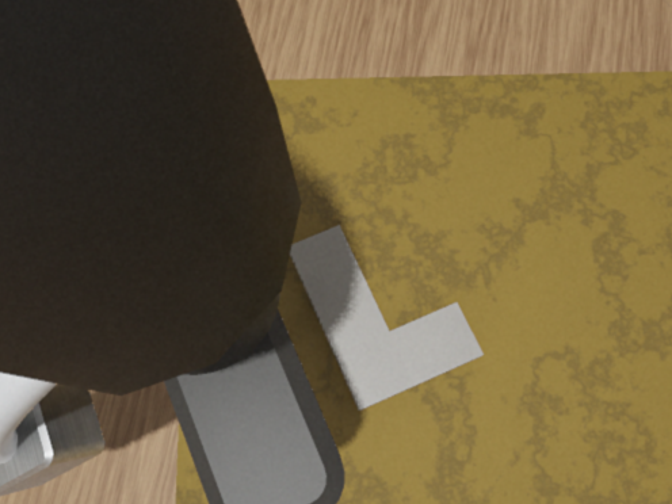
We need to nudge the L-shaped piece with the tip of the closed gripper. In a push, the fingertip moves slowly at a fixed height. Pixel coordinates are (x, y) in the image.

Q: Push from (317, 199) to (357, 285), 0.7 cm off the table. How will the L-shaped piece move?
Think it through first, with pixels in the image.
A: In the image, it goes mostly down.
The center of mass is at (373, 324).
The push's line passes through the center of mass.
Pushing down, through the center of mass, slides it with almost no turn.
Answer: It slides along with almost no turn.
